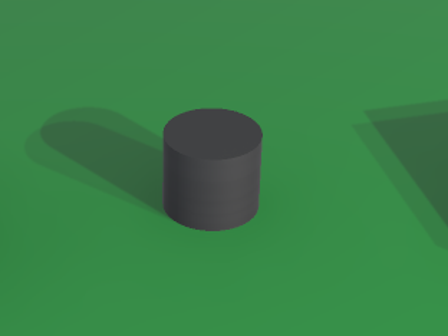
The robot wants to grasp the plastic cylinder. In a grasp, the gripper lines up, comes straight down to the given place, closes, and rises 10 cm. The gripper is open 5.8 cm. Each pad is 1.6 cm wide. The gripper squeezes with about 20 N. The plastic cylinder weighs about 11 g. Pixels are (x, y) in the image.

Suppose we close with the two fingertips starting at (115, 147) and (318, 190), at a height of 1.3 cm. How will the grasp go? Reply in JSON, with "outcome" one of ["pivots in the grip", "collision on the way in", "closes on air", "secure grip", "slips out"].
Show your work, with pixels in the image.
Way in: clear.
The fingers overlap it by 1.0 cm from their tips.
Width at the pads: 2.6 cm
Once gripped, the pads press on it head-on.
Weight: about 11 g
Center of mass: (211, 168), 0.1 cm horizontally from the middle of where it's gripped
The pads can hold that.
Answer: {"outcome": "secure grip"}
